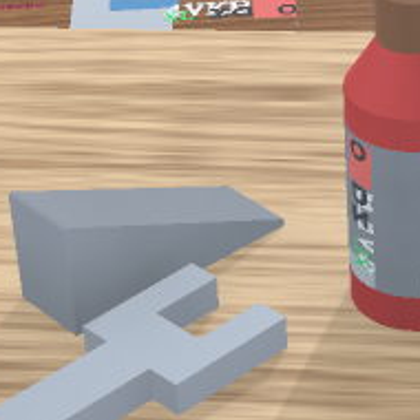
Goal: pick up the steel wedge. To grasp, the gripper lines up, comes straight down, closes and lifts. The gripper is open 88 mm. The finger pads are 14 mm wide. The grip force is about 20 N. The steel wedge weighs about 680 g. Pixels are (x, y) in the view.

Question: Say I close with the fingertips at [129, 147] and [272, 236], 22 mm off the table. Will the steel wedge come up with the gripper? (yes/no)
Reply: no
